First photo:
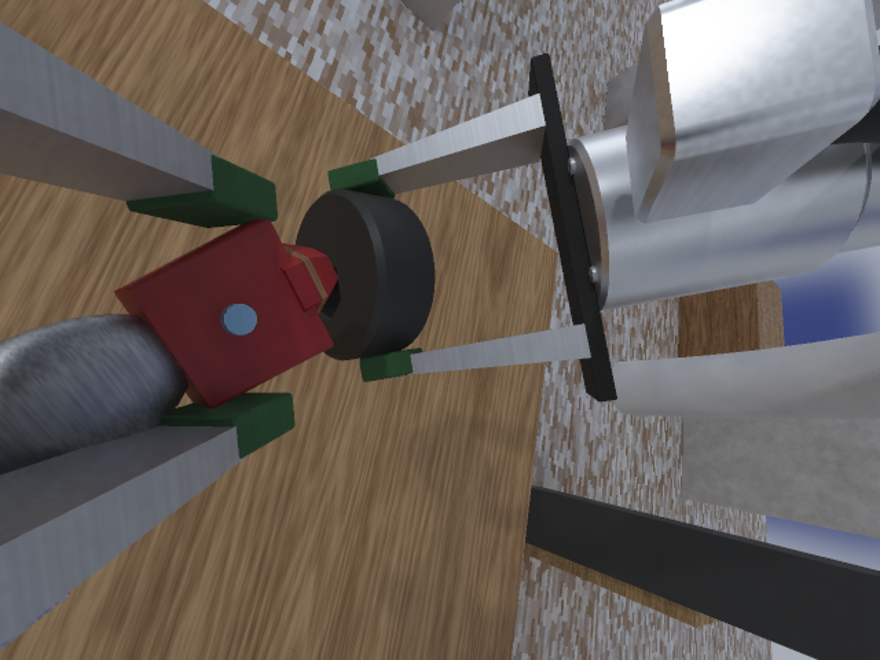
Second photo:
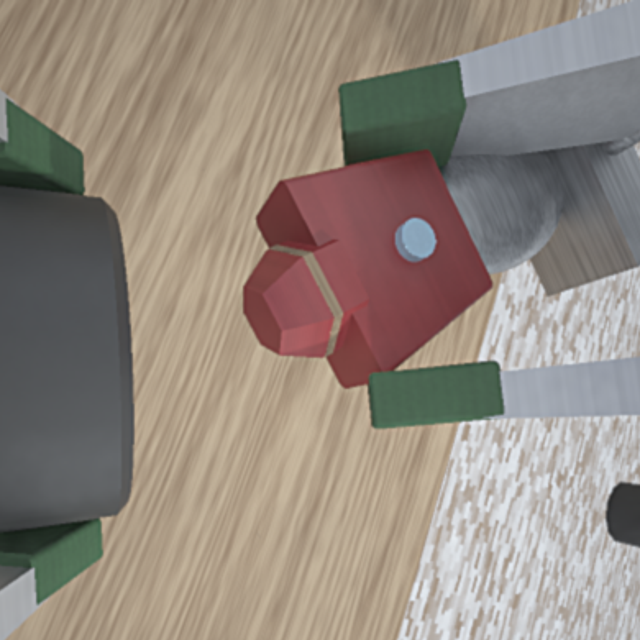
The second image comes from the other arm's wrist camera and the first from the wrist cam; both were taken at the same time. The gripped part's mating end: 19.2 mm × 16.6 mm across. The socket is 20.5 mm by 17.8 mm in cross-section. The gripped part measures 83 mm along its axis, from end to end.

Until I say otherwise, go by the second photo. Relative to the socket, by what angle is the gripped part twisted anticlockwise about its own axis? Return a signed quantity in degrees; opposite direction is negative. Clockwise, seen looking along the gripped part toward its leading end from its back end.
-10
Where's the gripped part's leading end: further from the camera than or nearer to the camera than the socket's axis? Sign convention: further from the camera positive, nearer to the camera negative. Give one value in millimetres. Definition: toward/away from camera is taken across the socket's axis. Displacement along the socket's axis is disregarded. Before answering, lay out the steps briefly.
The second photo: leading end at (261, 321), socket at (114, 343)
The first photo: leading end at (321, 269), socket at (324, 290)
Let g be the gap along the axis, d the offset away from the second photo's camera, and s the offset downward in the second photo
s ≈ -3.9 mm
In the second photo it looks 21.5 mm out along the axis: 1.0 g - 0.07 d = 21.5
In the first photo it looks 0.4 mm out along the axis: 0.87 g + 0.47 d + 0.13 s = 0.4
Solving: g = 19.2 mm, d = -33.5 mm
Answer: -33.5
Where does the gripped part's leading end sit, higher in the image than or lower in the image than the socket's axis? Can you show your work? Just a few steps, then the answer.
Leading end at (261, 321), socket at (114, 343)
Gap along the axis ≈ 19.0 mm
Pushed straight in, it lands at (132, 319)
Its miss has a component of 22.8 px toward the top of the picture
Scale that way ≈ 5.91 px/mm
Offset = 22.8 / 5.91 = 3.9 mm
Answer: higher
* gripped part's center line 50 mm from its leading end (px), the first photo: (102, 384)
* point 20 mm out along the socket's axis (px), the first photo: (267, 291)
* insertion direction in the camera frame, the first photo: [0.70, -0.09, 0.71]
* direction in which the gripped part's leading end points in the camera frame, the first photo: [0.57, -0.50, 0.65]
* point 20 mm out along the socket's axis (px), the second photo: (209, 342)
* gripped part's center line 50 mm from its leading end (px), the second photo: (478, 212)
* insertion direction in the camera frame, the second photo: [-0.92, 0.05, -0.40]
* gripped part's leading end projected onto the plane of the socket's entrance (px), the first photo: (381, 270)
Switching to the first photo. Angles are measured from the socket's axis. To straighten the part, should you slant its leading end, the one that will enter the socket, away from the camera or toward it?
toward
